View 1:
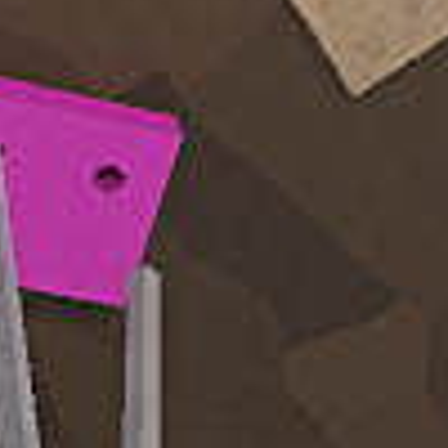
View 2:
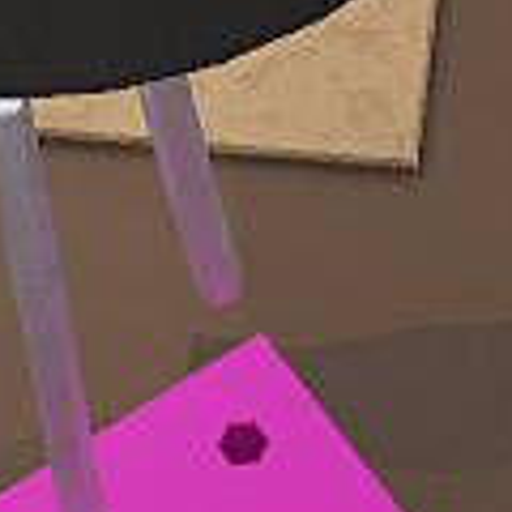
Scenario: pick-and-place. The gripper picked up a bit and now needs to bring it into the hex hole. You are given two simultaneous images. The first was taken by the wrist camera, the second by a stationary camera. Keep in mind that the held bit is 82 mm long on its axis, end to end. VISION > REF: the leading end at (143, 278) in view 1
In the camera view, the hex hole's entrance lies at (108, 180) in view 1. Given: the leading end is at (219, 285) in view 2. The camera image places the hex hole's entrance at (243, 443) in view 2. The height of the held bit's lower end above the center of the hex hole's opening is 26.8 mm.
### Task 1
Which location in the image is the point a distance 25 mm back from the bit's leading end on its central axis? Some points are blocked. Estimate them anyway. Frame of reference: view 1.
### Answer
(141, 422)

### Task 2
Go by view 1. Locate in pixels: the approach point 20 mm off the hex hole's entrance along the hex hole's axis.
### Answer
(129, 258)

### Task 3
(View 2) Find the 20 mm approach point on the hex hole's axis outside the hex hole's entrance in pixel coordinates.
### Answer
(230, 338)

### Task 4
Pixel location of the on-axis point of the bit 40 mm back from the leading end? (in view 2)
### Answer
(171, 117)

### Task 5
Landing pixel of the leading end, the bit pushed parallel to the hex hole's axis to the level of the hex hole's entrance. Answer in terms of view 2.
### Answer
(237, 429)

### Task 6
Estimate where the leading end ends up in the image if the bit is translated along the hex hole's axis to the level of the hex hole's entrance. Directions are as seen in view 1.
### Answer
(114, 171)

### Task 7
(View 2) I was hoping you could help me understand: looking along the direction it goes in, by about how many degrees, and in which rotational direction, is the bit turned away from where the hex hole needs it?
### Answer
14.2° counterclockwise

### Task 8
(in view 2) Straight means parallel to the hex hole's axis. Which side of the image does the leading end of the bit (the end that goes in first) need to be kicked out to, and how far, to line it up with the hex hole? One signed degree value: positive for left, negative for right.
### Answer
2.8°

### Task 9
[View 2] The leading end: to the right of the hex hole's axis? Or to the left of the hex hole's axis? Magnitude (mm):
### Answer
0 mm

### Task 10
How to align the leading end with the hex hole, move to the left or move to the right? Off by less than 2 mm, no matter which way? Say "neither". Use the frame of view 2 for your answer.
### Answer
neither

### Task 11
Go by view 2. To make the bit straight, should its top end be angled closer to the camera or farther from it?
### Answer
It should be angled farther from the camera.

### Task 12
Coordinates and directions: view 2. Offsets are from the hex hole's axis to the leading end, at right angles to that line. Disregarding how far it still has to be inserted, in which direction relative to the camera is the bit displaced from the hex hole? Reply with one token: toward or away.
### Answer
away

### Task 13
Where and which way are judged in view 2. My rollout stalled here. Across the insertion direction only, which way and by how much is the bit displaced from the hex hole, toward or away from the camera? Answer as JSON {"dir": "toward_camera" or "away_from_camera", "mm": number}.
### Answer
{"dir": "away_from_camera", "mm": 1}
